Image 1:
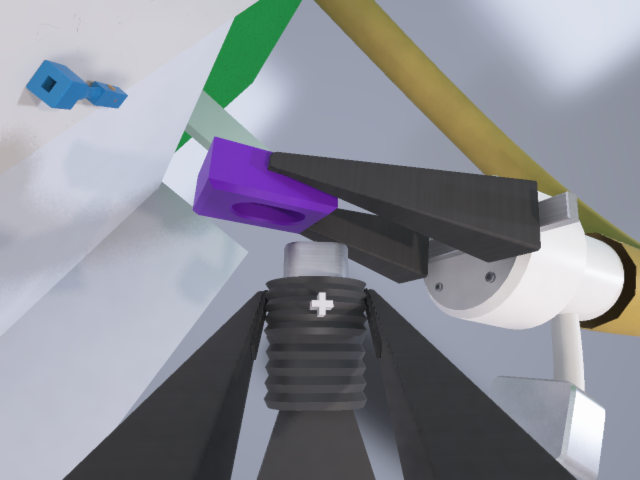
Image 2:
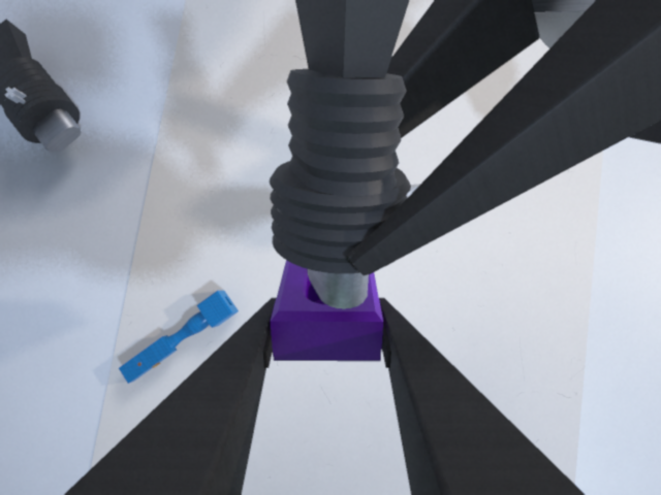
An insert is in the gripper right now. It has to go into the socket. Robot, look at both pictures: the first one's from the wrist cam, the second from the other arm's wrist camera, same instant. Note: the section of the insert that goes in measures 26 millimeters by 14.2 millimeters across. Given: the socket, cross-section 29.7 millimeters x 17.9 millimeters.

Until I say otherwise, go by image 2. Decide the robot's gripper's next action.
Tilt the insert's rear end 3 degrees away from the camera, pivoting on its tip. Roll it 20 degrees clockwise, as seen from its rear end. Shift the insert 1.6 mm left and 20.5 mm away from the camera. Then push it straight in.
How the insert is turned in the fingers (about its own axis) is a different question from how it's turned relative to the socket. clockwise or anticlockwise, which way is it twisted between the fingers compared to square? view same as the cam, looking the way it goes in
clockwise
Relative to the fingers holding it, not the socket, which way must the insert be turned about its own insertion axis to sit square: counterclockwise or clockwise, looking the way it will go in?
Counterclockwise
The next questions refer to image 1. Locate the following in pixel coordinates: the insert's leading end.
(316, 246)
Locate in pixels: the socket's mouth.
(269, 214)
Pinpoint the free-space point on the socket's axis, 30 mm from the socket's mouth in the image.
(262, 289)
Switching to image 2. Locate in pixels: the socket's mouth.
(331, 281)
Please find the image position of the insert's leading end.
(336, 285)
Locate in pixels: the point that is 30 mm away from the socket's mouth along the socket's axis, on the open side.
(331, 203)
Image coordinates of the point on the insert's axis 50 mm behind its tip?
(341, 118)
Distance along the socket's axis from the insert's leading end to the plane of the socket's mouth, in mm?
10.0 mm
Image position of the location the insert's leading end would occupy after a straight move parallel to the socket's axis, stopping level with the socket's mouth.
(335, 313)
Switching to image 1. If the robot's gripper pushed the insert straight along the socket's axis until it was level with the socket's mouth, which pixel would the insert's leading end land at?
(317, 223)
